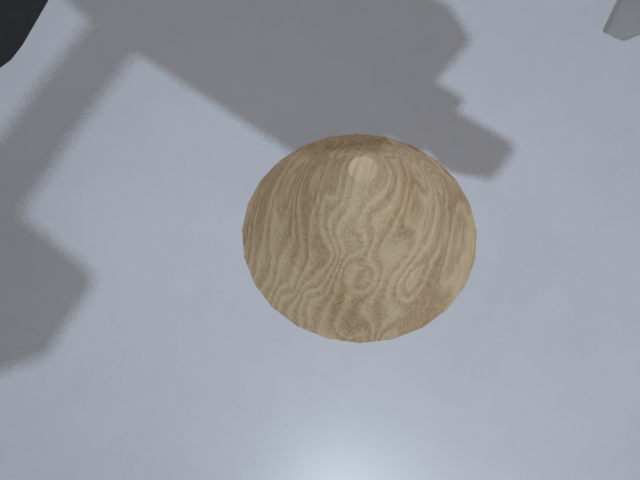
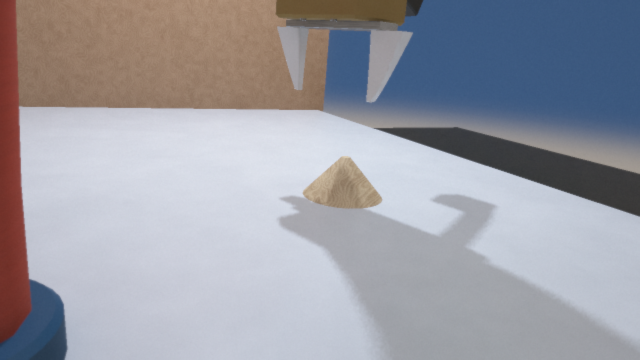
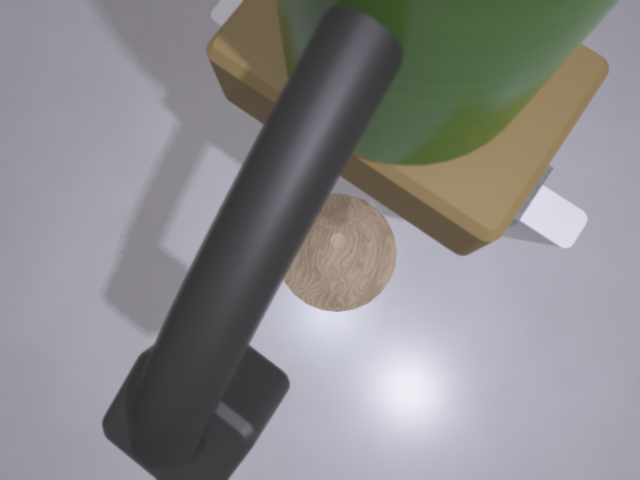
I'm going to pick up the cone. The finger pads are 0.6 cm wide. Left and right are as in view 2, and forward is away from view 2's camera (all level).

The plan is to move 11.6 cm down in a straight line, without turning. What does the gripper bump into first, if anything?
The table
